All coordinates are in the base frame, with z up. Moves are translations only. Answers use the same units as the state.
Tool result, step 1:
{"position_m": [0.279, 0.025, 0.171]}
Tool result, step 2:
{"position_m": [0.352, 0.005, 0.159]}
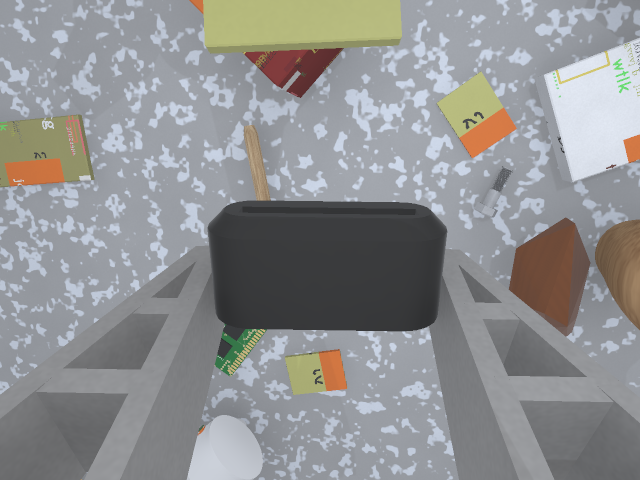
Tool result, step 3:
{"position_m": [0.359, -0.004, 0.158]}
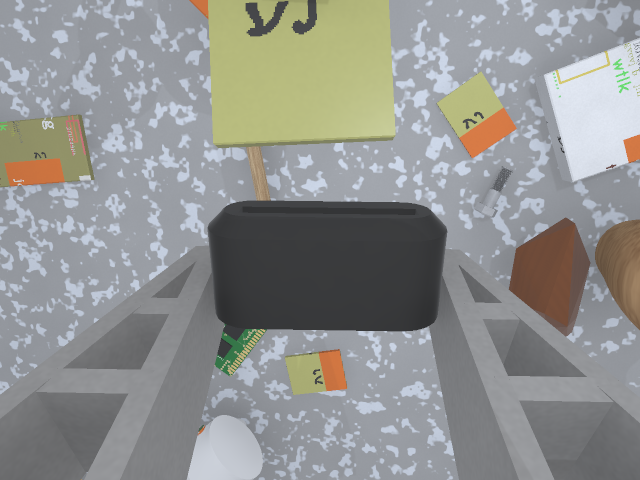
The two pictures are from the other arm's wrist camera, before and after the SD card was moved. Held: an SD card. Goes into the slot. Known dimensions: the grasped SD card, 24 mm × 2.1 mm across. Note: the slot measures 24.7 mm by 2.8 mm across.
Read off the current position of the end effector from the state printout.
[0.359, -0.004, 0.158]
